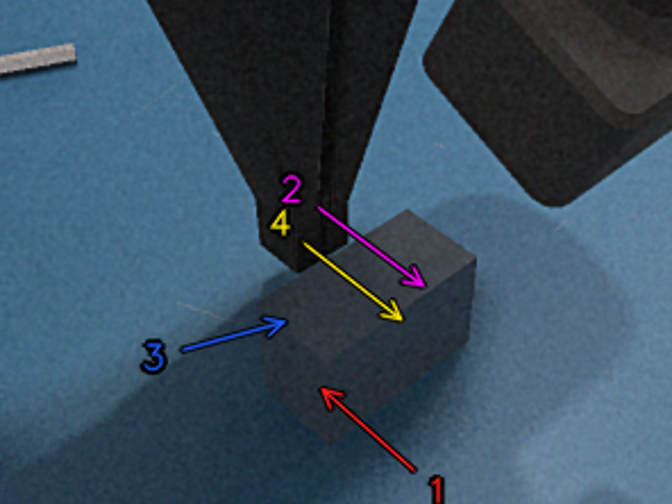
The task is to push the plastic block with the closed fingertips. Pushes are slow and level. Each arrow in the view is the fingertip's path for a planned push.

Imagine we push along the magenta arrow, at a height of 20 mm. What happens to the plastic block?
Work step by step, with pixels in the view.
The push goes from [318, 207] to [422, 285].
In the view, it goes mostly right.
The center of mass is at [369, 323]. Projected to the push's height, it's at [370, 307].
The push's line passes above the center of mass.
Pushing right, above the center of mass, turns it clockwise.
Answer: It slides, and turns clockwise by about 40° (seen from above).
